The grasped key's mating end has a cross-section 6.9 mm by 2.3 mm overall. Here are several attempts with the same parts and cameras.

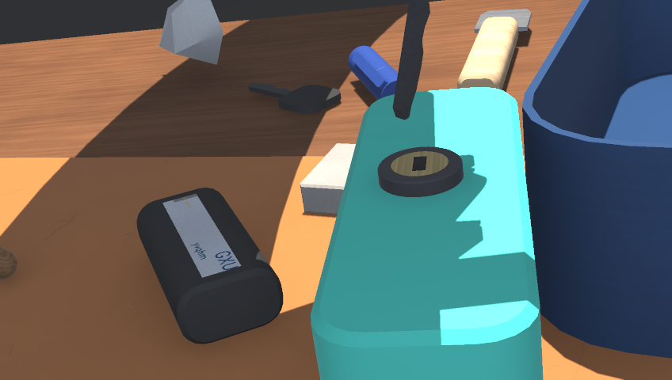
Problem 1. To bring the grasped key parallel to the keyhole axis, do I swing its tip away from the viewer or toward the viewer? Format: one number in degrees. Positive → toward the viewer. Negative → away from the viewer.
2

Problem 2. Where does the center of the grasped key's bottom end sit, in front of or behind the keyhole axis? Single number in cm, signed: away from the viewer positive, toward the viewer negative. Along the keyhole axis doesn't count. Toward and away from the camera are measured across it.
0.2

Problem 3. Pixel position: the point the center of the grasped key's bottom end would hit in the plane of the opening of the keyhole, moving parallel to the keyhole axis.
(407, 160)

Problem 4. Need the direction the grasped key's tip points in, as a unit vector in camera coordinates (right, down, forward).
[-0.12, 0.88, 0.47]

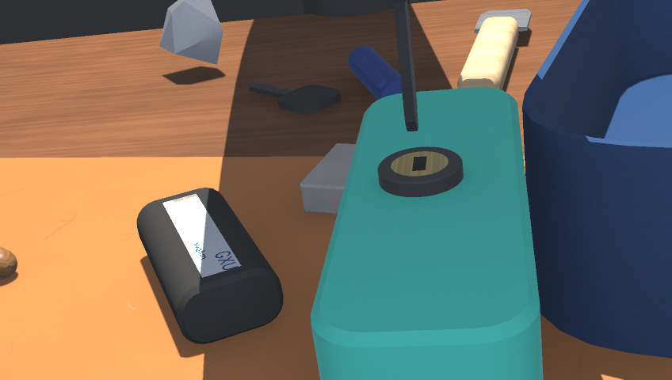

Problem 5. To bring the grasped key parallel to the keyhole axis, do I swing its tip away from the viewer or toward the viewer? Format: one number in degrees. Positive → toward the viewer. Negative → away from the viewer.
-4

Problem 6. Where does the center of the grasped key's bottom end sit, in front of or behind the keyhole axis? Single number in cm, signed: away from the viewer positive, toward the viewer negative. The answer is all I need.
0.1

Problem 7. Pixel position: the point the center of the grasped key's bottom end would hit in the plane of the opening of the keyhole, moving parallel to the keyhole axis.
(416, 161)

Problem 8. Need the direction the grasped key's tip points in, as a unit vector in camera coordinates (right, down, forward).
[0.12, 0.92, 0.37]

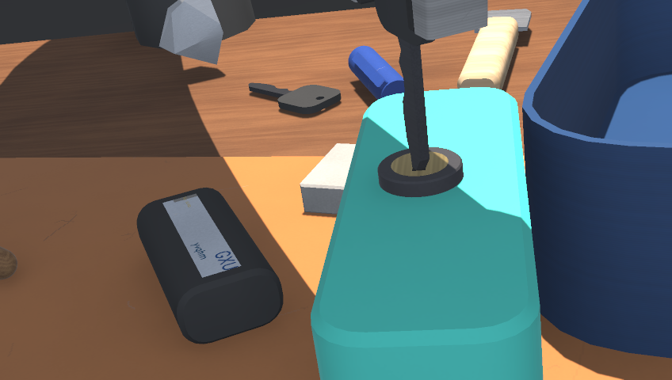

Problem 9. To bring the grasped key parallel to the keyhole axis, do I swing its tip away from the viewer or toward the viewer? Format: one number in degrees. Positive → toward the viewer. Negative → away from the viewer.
-1

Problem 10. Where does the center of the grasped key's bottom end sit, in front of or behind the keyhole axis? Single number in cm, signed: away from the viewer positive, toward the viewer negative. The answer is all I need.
-0.4

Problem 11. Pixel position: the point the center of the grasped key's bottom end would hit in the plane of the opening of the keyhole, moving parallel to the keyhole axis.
(419, 172)

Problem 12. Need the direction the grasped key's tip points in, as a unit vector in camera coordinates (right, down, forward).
[0.11, 0.90, 0.43]

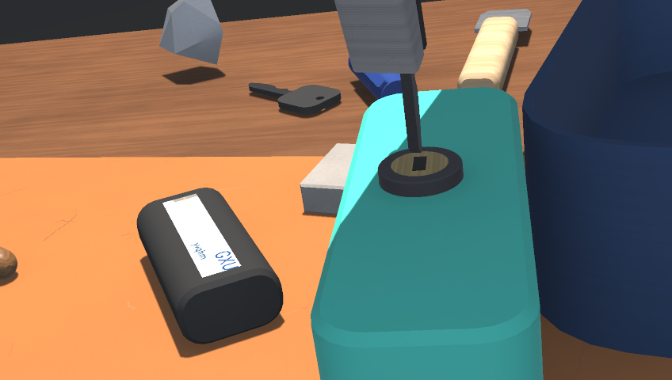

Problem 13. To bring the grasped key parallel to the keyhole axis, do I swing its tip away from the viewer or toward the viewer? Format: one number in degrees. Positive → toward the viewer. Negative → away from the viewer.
12

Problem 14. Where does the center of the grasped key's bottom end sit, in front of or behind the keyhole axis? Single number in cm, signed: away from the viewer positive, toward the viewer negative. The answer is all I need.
0.2

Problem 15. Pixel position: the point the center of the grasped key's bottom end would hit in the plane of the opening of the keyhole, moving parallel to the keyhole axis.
(417, 160)

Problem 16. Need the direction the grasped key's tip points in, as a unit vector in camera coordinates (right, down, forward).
[0.13, 0.78, 0.61]

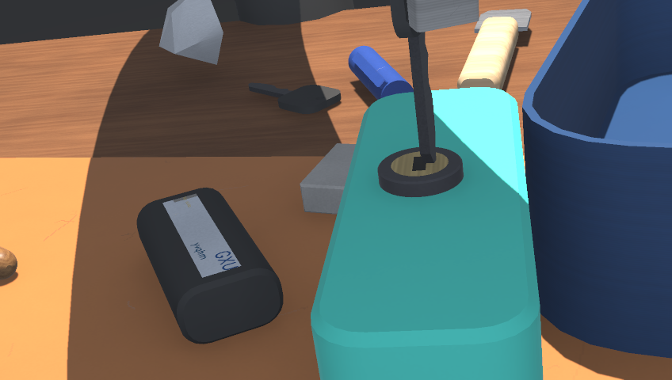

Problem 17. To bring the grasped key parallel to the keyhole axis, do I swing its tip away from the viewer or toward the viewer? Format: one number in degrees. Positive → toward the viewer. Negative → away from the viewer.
-5

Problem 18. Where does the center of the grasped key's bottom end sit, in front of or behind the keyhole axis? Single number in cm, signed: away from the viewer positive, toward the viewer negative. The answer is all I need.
0.0

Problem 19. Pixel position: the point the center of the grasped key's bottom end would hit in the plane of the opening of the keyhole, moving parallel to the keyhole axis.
(430, 162)

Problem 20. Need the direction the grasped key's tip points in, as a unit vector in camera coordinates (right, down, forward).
[0.13, 0.93, 0.35]

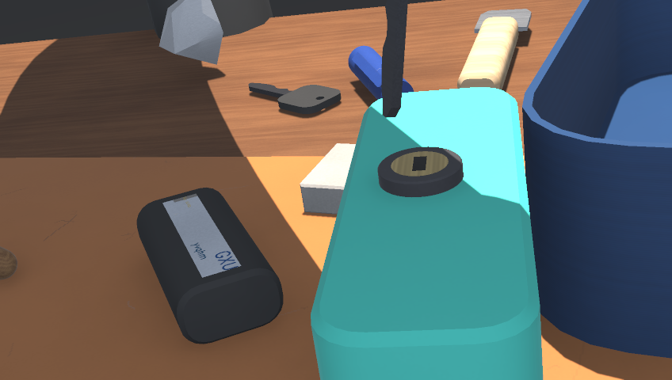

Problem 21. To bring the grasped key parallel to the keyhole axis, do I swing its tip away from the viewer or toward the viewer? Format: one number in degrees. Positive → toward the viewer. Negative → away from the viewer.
-4

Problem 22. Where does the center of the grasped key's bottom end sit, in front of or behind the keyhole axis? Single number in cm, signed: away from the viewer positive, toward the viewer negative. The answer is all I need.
0.2

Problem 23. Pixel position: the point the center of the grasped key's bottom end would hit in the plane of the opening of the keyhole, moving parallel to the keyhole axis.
(394, 162)

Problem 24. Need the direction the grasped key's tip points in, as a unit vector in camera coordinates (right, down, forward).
[-0.04, 0.92, 0.38]

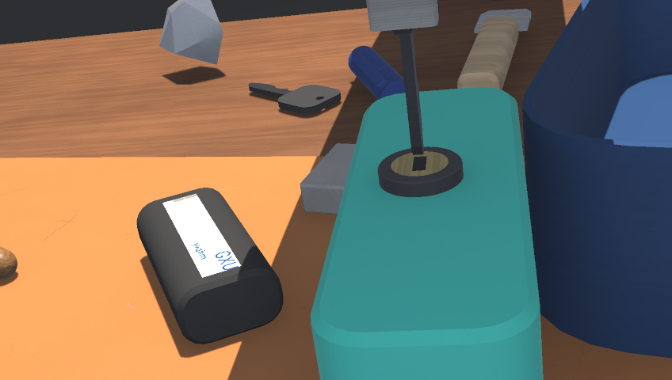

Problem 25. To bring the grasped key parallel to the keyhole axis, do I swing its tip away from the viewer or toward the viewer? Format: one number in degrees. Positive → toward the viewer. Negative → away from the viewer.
0

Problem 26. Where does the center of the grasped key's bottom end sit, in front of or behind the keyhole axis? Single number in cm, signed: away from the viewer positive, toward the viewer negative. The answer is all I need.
0.0

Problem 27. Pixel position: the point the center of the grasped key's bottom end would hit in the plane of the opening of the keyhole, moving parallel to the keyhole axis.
(419, 163)

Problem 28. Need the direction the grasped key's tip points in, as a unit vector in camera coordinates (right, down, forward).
[0.13, 0.89, 0.43]

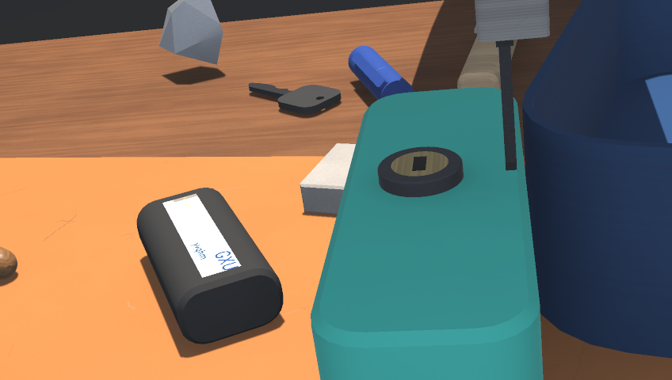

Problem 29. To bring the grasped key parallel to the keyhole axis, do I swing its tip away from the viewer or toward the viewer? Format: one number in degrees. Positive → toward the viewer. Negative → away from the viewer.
0

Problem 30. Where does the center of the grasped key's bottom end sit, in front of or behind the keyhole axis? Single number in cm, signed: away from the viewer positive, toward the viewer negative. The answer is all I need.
-0.7

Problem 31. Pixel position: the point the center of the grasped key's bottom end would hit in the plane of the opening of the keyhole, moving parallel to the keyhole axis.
(511, 168)

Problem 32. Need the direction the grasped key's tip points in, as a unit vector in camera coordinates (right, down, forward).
[0.13, 0.89, 0.43]
